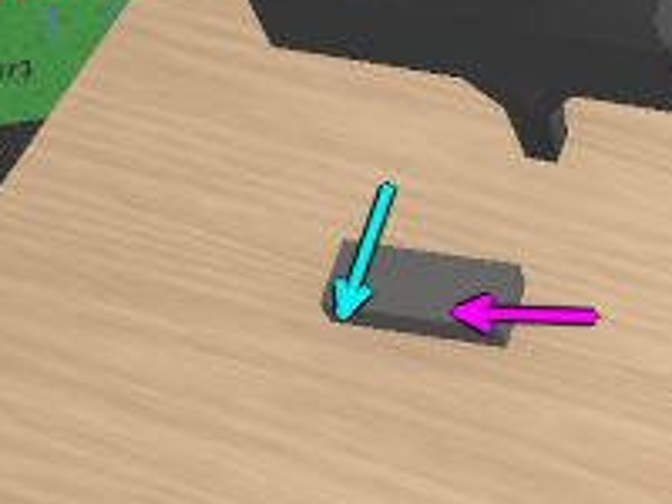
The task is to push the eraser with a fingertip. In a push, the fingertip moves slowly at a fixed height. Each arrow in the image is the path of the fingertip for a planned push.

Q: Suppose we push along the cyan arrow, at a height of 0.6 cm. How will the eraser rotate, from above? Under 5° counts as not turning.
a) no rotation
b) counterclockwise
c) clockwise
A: b

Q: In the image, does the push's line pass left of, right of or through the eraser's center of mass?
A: Left of it

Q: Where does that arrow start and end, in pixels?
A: From (387, 188) to (343, 312)
